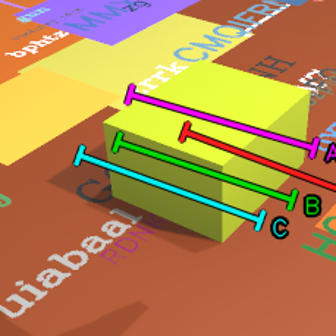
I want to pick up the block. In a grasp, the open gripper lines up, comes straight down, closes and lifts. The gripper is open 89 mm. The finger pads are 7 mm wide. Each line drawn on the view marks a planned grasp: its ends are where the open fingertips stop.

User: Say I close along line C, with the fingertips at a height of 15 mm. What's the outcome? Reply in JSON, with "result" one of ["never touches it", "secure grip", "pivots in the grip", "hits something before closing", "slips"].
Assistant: {"result": "secure grip"}
